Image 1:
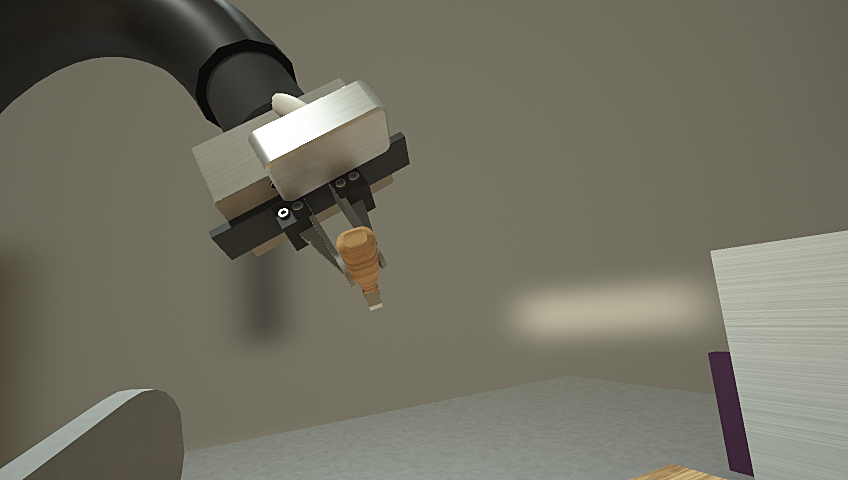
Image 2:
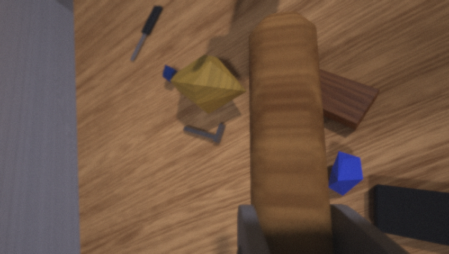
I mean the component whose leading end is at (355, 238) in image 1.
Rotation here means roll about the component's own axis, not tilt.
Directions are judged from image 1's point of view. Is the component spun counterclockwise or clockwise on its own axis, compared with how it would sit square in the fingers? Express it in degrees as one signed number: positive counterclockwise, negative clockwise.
-13

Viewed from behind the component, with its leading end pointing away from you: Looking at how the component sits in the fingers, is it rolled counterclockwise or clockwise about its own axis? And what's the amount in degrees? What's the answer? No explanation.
13° counterclockwise
